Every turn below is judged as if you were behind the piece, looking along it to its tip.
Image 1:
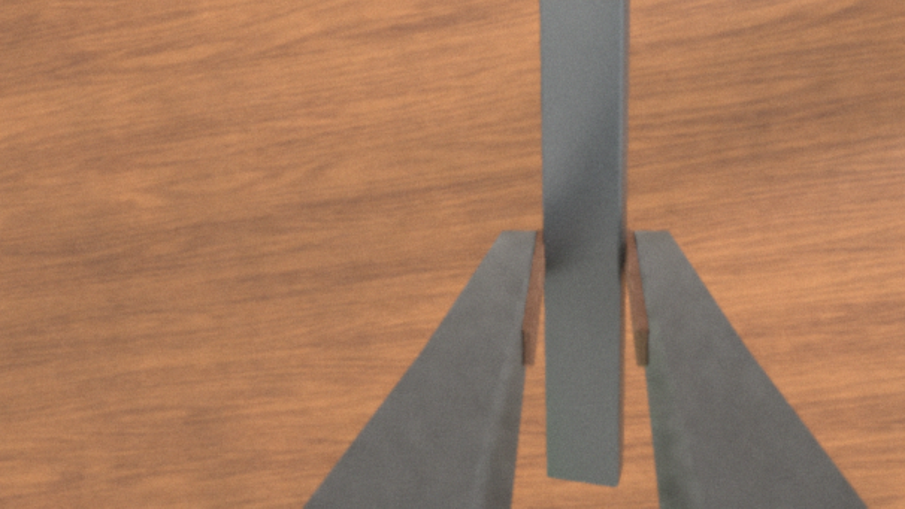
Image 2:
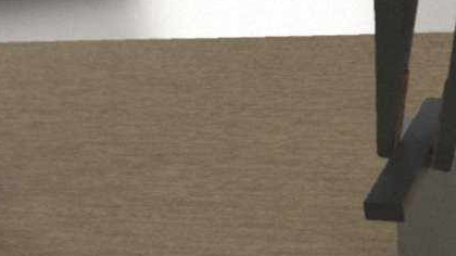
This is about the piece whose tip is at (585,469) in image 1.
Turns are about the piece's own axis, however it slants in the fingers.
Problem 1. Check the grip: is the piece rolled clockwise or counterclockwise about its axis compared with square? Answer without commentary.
Clockwise
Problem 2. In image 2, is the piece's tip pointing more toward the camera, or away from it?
Toward
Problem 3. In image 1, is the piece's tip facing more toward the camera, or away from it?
Away
